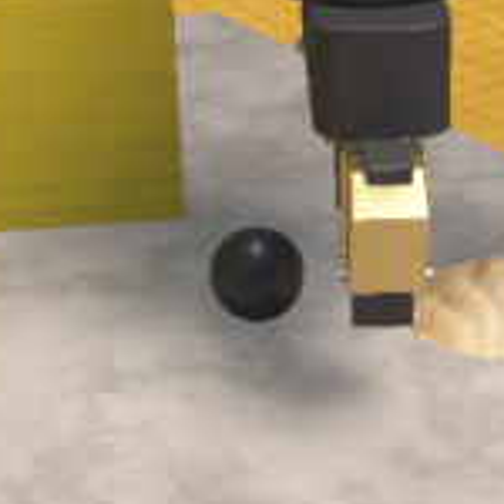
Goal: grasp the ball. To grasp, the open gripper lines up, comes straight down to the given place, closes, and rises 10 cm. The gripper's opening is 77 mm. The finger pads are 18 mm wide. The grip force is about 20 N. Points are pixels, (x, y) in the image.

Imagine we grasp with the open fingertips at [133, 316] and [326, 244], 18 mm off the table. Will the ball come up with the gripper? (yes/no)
yes
